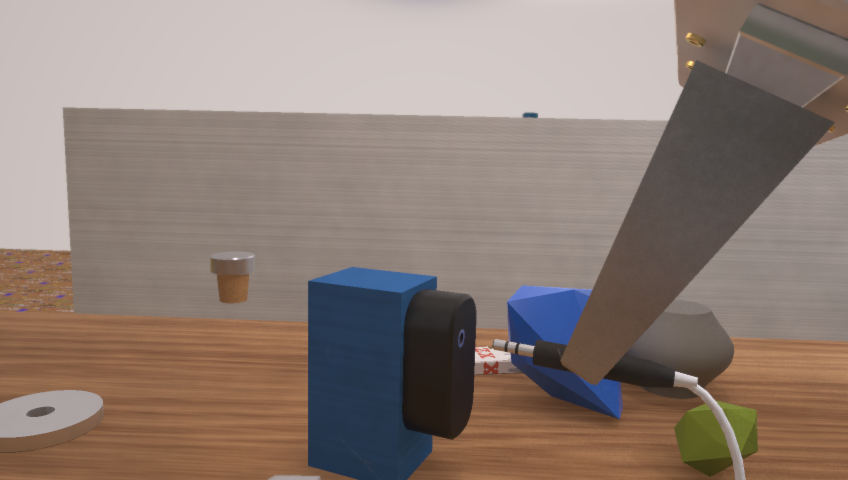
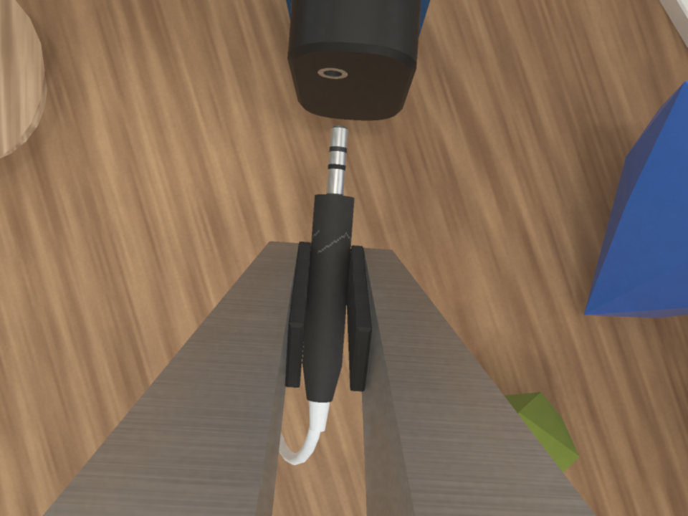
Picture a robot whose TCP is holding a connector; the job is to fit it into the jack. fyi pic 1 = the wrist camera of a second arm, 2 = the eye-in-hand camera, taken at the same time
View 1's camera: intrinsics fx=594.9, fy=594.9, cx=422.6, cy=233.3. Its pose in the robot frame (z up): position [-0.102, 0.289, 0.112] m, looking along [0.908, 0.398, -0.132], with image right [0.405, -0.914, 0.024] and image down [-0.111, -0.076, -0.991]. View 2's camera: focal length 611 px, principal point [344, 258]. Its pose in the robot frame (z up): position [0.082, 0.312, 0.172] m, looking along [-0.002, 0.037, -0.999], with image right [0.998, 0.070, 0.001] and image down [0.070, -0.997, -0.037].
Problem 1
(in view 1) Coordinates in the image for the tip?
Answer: [493, 344]
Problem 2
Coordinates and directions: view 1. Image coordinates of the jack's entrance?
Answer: [461, 338]
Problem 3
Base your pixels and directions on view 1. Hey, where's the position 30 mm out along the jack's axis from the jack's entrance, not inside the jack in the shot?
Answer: [552, 352]
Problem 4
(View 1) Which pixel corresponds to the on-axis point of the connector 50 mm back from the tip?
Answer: [657, 375]
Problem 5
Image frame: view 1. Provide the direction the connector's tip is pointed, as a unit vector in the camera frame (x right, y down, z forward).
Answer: [-0.91, -0.11, 0.40]
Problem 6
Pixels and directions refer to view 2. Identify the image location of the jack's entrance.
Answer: [332, 73]
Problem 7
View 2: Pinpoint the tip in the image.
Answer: [339, 126]
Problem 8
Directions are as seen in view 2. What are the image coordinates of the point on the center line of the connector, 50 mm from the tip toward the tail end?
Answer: [321, 376]
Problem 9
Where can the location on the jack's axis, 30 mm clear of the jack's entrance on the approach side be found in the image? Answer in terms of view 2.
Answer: [322, 223]
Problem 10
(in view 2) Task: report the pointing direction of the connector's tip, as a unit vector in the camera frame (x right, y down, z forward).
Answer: [0.07, -1.00, 0.00]
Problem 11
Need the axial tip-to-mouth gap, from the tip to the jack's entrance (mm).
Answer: 10.4 mm
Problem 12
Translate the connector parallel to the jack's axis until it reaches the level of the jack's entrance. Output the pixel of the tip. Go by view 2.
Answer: [343, 75]
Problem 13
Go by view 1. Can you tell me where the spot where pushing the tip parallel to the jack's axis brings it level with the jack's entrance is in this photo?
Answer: [463, 339]
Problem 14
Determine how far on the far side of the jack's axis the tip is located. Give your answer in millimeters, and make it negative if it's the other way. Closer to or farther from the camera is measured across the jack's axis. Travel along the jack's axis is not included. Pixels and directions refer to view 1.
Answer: 2.3
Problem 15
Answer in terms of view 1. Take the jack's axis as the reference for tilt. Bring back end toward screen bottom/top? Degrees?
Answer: Toward screen top, 2°
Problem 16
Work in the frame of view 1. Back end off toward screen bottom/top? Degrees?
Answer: Toward screen bottom, 2°
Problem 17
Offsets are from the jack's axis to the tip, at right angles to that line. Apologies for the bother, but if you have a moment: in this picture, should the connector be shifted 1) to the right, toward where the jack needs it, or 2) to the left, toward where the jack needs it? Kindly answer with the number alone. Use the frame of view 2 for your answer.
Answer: 2
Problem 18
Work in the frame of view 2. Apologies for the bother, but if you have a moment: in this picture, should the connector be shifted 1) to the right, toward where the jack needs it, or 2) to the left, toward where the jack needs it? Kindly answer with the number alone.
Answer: 2
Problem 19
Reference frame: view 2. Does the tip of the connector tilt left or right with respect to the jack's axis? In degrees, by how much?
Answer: 0 deg
